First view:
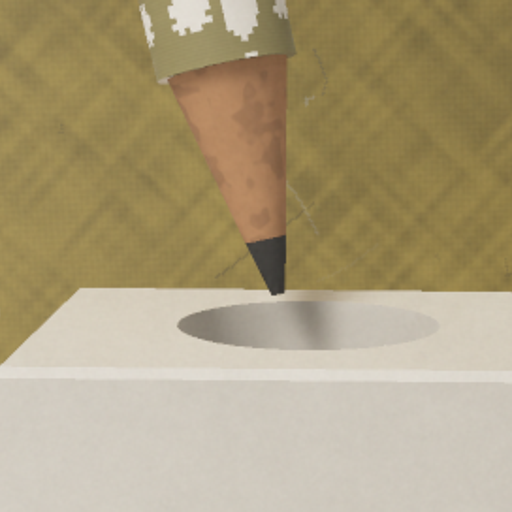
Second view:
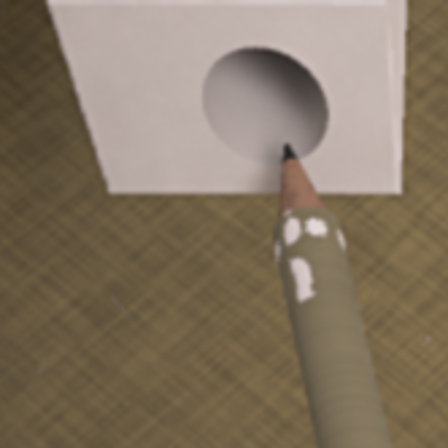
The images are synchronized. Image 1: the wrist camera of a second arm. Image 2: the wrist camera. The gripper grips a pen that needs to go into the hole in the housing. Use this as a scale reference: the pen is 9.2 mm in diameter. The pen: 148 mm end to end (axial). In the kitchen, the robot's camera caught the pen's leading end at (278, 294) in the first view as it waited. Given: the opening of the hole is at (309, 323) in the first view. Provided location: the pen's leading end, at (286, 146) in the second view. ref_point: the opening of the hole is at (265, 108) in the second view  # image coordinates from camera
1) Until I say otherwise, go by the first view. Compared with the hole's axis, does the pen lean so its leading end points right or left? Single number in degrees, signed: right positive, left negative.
12

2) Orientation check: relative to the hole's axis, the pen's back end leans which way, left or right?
Left
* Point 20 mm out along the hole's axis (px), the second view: (255, 218)
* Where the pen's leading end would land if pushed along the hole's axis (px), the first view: (278, 310)
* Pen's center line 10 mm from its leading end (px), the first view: (244, 143)

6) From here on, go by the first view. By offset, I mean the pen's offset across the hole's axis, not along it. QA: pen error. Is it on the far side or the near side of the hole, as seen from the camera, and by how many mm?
Far side, 4.7 mm
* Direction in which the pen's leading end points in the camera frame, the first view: [0.21, 0.96, 0.19]
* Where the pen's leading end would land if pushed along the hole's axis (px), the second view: (287, 140)
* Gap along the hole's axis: 1.1 mm

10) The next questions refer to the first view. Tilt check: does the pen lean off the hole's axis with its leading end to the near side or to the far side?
Near side
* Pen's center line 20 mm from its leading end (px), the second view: (313, 265)
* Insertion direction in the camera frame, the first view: [-0.02, 0.96, 0.29]
